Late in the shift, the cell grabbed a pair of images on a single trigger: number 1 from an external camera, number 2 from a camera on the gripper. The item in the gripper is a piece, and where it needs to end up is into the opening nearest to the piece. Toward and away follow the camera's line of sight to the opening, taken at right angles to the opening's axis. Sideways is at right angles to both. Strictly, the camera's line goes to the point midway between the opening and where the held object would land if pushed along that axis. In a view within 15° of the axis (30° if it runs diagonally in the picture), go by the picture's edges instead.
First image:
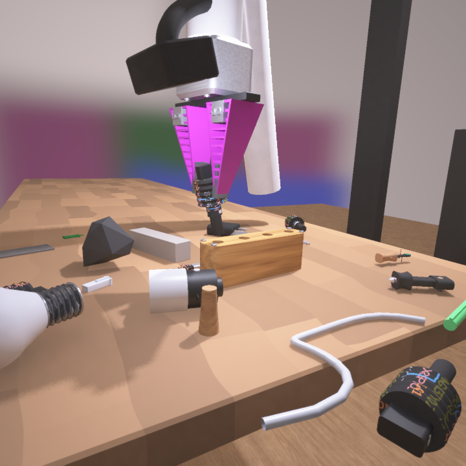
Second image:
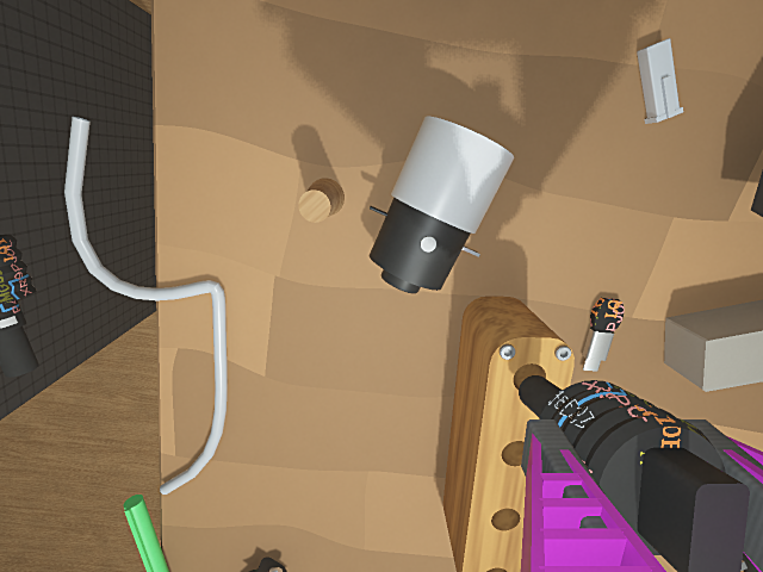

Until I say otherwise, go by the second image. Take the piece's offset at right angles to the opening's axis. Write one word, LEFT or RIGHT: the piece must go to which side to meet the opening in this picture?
RIGHT

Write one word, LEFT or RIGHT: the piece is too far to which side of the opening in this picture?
LEFT

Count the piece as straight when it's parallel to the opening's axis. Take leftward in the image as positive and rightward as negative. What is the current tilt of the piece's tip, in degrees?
9°

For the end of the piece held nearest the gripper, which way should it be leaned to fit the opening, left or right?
left

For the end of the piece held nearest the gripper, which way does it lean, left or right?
right

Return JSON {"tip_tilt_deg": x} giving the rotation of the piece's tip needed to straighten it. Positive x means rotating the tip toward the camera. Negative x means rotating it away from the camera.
{"tip_tilt_deg": 9}

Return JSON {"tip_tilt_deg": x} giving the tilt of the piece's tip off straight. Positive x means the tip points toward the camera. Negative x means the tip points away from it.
{"tip_tilt_deg": -9}

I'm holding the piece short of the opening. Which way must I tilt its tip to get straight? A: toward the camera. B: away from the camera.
A

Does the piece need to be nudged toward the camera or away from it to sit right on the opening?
Away from it

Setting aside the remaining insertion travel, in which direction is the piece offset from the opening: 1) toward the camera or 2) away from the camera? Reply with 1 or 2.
1
